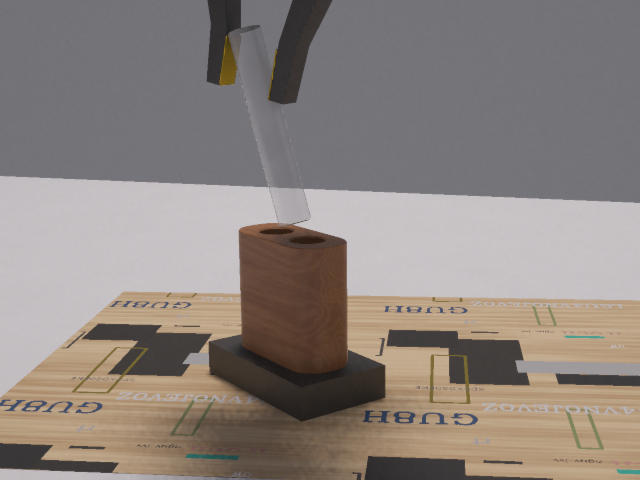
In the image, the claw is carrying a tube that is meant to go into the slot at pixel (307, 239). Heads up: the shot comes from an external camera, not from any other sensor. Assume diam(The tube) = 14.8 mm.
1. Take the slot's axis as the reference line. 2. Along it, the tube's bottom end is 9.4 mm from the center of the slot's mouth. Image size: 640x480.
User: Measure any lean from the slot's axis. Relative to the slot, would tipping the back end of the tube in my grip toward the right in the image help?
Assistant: Yes

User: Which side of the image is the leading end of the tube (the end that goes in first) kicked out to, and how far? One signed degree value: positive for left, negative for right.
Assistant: -14°

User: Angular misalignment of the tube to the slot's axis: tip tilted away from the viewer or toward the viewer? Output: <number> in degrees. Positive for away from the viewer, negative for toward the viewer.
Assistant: -9

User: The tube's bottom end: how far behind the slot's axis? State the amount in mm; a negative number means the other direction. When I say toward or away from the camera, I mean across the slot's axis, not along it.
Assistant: -8.8

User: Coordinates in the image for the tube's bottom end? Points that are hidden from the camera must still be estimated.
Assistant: [295, 223]

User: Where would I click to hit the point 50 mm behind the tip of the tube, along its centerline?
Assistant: [266, 113]

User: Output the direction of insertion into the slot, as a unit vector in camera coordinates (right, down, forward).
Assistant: [0.01, 0.98, 0.21]

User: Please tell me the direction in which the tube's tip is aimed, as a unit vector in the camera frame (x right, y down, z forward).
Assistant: [0.25, 0.97, 0.06]

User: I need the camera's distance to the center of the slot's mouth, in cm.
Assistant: 45.7 cm

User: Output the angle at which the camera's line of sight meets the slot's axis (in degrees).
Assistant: 78°

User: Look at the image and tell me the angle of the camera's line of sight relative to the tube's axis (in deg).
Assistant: 88°

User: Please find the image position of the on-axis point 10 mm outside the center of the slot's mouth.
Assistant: [307, 218]

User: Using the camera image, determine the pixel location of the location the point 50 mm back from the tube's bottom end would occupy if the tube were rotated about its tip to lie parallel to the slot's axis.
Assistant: [293, 109]

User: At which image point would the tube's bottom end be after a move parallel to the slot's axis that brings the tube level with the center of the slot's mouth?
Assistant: [295, 244]

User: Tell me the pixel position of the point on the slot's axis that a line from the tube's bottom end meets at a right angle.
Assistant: [307, 219]
